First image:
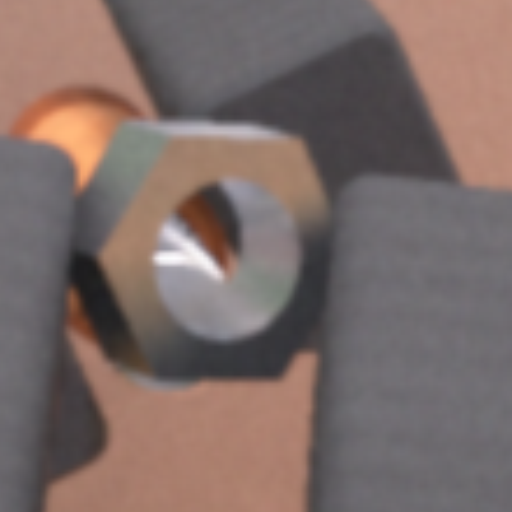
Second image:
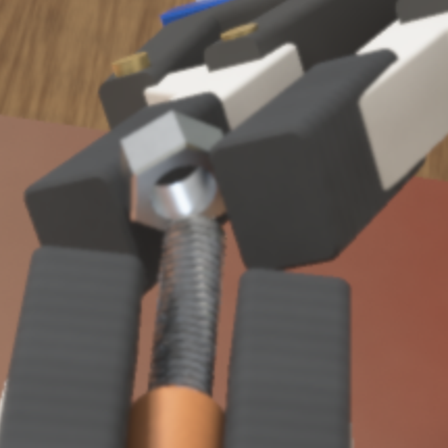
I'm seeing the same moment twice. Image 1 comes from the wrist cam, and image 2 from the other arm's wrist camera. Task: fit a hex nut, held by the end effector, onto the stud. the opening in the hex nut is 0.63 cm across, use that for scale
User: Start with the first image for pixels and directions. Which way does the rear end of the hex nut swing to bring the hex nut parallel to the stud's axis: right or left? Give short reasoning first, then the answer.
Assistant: Leading end at (172, 242)
10 mm back along its center line: (284, 276)
If it were straight, that would be at (192, 274)
The difference has a component of 93.5 px right
At about 26.18 px/mm, that's 93.5 / 26.18 = 3.6 mm
Its rear end leans asin(3.6 / 10) = 21° that way, so its leading end points left
Answer: Left
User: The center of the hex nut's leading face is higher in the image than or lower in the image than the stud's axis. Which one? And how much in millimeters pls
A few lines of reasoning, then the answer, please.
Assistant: Leading end at (172, 242), stud at (170, 326)
Gap along the axis ≈ 2.0 mm
Pushed straight on, it lands at (168, 236)
Its miss has a component of 89.8 px toward the top of the picture
Scale that way ≈ 24.45 px/mm
Offset = 89.8 / 24.45 = 3.7 mm
Answer: 3.7 mm higher
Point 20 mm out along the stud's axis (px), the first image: (212, 403)
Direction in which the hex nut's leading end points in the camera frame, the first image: [-0.46, -0.23, 0.86]
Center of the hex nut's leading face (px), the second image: (183, 192)
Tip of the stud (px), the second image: (195, 234)
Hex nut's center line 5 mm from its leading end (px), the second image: (170, 160)
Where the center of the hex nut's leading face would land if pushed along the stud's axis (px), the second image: (181, 208)
